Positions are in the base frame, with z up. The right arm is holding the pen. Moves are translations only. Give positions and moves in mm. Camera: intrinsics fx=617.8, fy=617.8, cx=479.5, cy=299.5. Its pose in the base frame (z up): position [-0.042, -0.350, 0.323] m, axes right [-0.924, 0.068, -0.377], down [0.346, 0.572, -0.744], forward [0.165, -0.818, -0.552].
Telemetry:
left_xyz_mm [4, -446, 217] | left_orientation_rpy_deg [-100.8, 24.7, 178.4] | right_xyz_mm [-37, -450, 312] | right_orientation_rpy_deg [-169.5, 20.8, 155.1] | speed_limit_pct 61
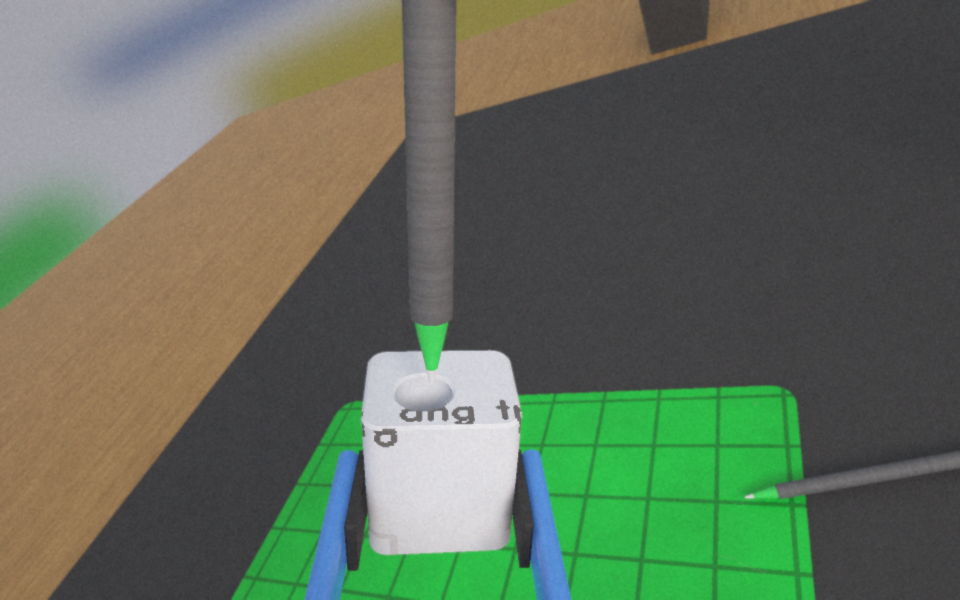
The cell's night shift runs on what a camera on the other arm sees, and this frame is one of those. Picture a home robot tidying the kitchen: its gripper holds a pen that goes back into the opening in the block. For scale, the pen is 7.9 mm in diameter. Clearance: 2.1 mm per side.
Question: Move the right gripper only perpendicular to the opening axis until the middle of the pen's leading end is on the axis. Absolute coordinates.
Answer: [-35, -456, 312]
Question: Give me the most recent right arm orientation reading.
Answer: [-169.5, 20.8, 155.1]
